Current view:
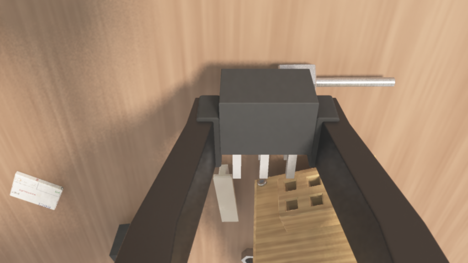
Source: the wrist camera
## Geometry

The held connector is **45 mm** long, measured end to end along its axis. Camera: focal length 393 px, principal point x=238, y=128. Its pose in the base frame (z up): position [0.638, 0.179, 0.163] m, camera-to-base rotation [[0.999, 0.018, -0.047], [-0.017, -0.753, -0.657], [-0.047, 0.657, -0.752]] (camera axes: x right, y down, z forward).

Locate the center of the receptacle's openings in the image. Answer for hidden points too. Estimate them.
x=314, y=189

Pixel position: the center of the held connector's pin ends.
x=262, y=166

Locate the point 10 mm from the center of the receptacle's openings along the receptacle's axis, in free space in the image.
x=310, y=176

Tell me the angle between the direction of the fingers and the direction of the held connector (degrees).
90

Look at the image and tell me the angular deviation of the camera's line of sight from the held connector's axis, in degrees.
45

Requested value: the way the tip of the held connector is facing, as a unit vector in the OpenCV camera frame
[0.00, 0.77, 0.63]

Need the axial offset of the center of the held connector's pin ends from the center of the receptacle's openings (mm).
23.2

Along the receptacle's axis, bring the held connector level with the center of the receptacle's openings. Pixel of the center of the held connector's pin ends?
x=276, y=196

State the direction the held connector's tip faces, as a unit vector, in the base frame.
[-0.02, -1.00, 0.03]

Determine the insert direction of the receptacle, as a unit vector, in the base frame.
[0.33, -0.94, 0.00]

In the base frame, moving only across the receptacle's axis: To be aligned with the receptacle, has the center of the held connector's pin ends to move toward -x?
No

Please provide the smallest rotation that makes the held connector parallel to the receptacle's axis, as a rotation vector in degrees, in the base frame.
[2, 1, 20]

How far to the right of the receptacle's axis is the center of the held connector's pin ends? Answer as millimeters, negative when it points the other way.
-18.6

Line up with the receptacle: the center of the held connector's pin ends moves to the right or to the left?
Right

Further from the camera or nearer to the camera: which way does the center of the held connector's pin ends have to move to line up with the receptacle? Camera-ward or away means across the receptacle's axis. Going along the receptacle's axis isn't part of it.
Nearer

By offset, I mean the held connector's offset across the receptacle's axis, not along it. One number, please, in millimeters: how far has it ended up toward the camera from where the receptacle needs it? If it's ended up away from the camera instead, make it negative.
-5.0 mm

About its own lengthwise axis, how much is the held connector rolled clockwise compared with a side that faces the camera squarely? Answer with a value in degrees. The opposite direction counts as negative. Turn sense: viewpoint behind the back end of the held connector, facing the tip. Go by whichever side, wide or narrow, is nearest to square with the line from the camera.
-5

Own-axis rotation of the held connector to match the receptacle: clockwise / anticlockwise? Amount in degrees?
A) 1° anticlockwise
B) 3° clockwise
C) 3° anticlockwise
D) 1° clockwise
B
